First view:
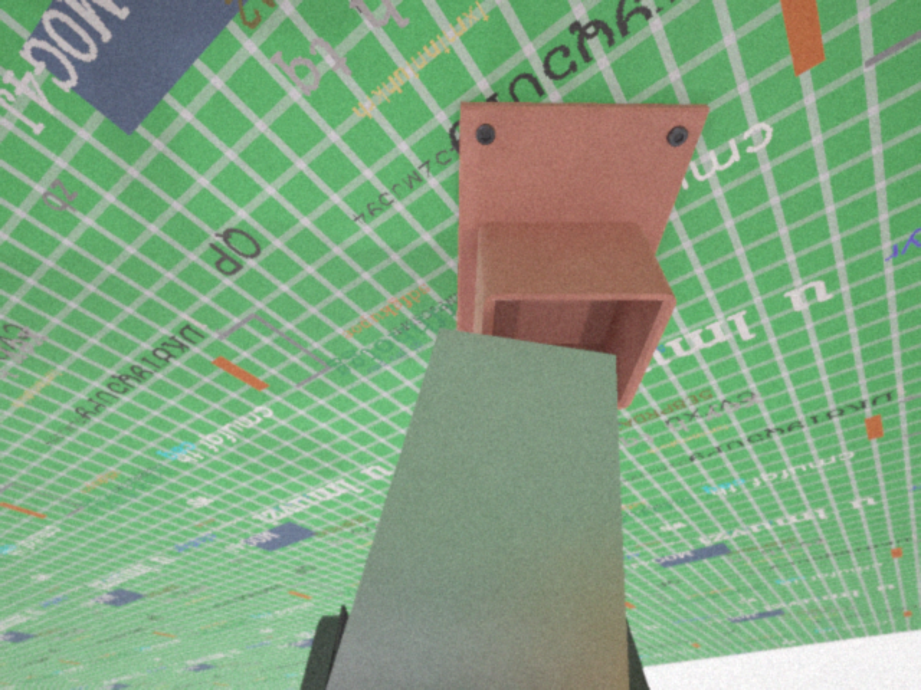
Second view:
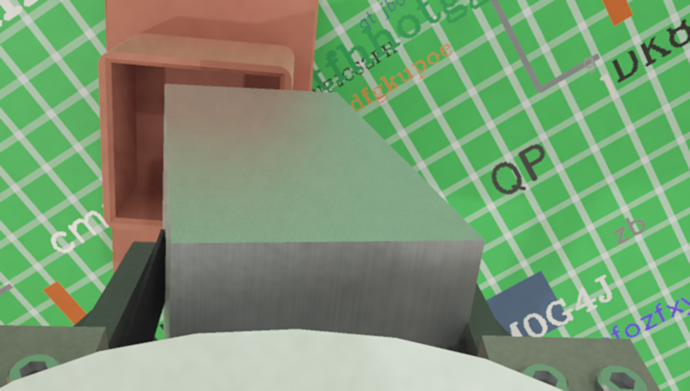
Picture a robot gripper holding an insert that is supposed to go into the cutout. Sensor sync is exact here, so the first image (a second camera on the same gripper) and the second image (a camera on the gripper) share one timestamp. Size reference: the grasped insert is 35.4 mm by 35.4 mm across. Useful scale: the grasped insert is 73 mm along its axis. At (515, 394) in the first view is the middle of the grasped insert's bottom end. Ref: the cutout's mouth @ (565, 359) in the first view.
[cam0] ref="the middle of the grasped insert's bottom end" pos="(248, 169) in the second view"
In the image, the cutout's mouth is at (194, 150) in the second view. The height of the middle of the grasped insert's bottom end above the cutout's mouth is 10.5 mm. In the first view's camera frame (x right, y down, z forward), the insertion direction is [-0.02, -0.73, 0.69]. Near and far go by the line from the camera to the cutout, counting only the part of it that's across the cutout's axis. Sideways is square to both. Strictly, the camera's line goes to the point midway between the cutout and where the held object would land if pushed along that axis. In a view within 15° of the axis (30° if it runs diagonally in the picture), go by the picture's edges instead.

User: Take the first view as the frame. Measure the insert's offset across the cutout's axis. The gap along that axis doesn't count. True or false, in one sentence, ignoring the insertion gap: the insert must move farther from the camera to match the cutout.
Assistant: True, it must move farther from the camera.
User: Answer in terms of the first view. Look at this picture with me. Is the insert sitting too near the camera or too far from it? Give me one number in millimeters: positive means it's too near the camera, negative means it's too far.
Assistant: +3.0 mm
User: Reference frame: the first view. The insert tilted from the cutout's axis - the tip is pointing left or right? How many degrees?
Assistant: 11° right
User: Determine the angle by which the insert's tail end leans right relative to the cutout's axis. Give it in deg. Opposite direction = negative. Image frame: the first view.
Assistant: -11
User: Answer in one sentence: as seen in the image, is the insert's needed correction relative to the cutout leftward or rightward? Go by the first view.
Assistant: Its needed correction is rightward.
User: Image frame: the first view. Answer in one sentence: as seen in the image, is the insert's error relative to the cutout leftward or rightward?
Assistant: Its error is leftward.
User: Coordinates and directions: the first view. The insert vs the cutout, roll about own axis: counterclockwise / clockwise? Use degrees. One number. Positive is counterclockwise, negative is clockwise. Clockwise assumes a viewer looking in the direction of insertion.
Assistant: -1
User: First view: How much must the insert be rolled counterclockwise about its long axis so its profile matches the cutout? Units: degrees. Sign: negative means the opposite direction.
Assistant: 1
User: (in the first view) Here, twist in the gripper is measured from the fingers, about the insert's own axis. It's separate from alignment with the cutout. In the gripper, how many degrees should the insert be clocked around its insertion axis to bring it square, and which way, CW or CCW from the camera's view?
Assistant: 3° CCW
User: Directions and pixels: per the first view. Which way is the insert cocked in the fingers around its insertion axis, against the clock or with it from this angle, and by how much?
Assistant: With the clock, 3°
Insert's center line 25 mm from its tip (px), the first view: (501, 496)
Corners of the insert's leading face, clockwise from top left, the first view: (439, 327), (615, 355), (578, 449), (439, 424)
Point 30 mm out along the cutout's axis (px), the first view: (590, 471)
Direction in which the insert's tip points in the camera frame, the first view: [0.19, -0.72, 0.67]
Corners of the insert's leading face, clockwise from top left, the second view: (164, 83), (337, 92), (321, 243), (162, 245)
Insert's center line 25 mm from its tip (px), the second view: (265, 216)
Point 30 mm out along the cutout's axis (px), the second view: (169, 200)
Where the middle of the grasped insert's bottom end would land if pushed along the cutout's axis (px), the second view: (252, 154)
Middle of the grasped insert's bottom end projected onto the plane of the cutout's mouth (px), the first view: (511, 360)
